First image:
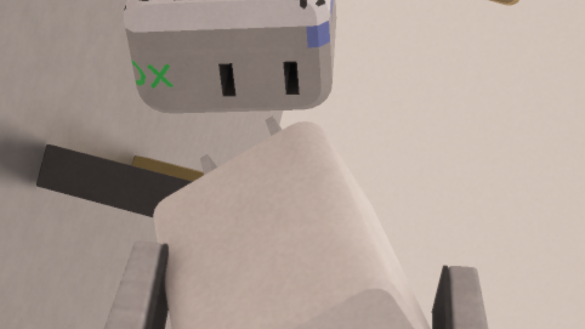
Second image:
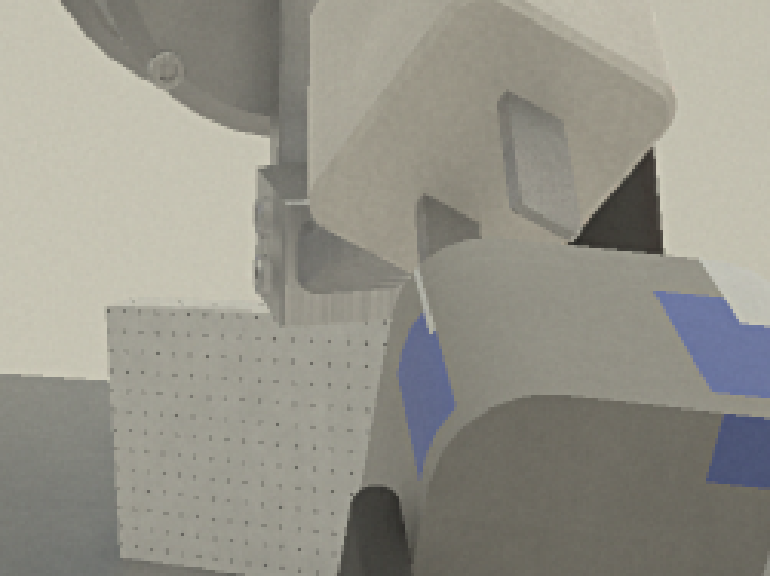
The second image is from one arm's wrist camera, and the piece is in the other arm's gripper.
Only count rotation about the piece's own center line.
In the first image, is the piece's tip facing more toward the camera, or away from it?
away
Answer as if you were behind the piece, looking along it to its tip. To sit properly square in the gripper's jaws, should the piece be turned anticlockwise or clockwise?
clockwise
